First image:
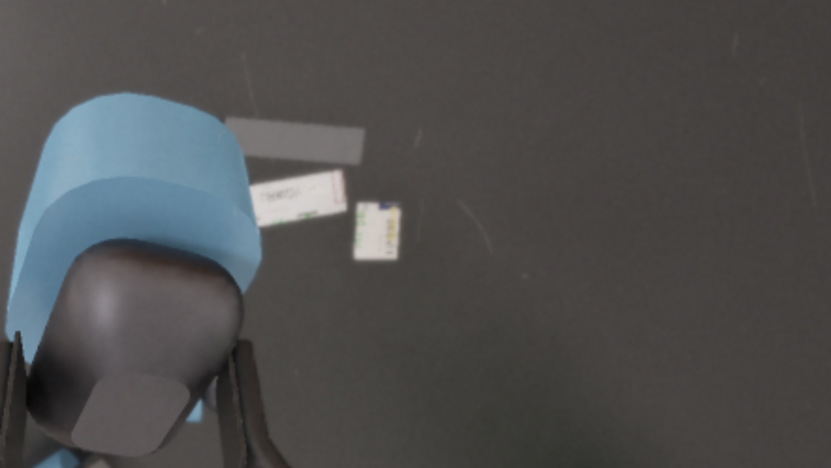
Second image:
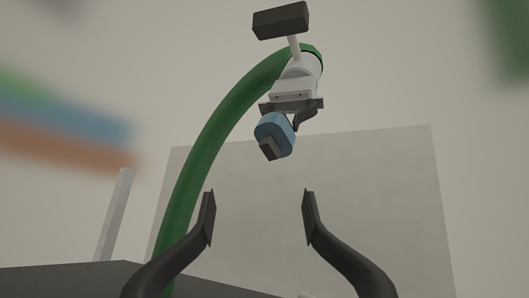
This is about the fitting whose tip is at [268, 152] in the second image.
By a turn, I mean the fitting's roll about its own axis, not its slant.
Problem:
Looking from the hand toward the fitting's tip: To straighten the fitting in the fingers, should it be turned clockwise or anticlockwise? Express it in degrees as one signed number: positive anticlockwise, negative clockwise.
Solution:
17.7
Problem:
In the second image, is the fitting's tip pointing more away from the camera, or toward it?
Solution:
Toward
